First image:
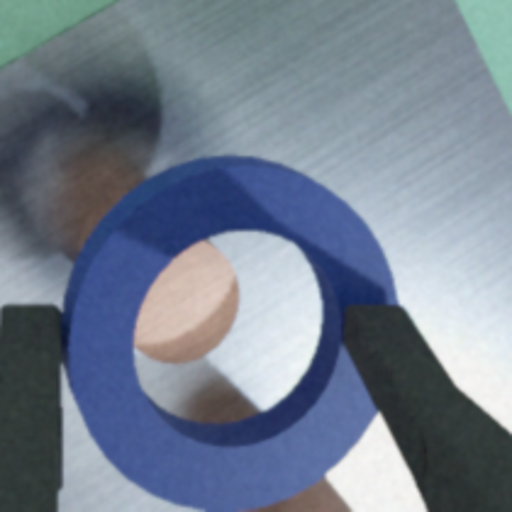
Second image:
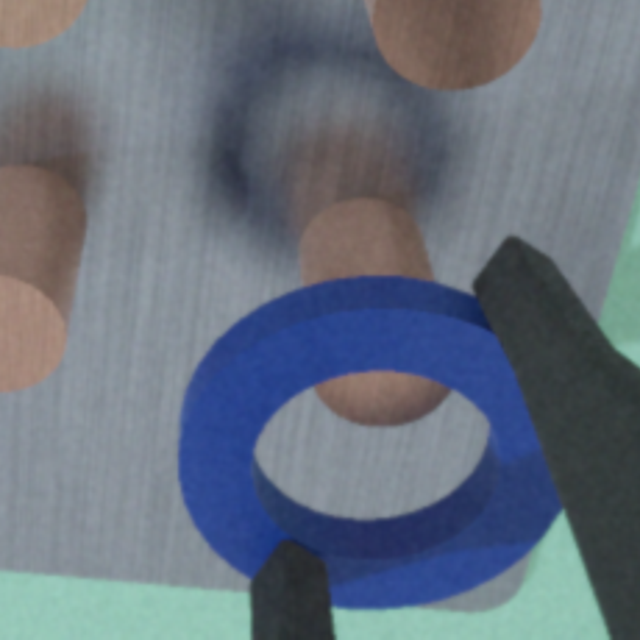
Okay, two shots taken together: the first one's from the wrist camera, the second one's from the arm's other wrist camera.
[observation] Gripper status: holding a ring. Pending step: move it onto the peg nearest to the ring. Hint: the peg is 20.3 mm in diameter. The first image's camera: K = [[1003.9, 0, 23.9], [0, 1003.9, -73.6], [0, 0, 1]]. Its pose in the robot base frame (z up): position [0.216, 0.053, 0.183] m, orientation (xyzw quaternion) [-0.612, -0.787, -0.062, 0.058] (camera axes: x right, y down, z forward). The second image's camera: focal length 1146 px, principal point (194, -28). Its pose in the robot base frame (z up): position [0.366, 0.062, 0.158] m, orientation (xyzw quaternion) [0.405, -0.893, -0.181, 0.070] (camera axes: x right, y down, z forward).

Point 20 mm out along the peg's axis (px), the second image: (405, 485)
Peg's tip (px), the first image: (179, 301)
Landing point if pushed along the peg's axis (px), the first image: (206, 301)
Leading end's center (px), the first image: (223, 320)

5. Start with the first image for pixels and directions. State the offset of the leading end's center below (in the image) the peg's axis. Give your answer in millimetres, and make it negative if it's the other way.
0
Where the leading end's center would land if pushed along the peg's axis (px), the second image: (363, 390)
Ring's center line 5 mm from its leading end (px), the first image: (235, 334)
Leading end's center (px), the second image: (369, 430)
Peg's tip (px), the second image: (384, 371)
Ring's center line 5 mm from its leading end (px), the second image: (374, 459)
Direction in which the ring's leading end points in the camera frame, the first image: [-0.17, -0.03, 0.99]

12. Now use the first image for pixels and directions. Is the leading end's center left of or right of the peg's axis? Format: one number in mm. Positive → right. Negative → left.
4

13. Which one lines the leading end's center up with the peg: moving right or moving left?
Left
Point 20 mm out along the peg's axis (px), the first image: (225, 357)

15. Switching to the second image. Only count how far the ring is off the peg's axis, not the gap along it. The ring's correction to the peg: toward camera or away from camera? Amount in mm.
Toward camera, 3 mm.

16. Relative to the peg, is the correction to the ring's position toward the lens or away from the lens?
Toward the lens
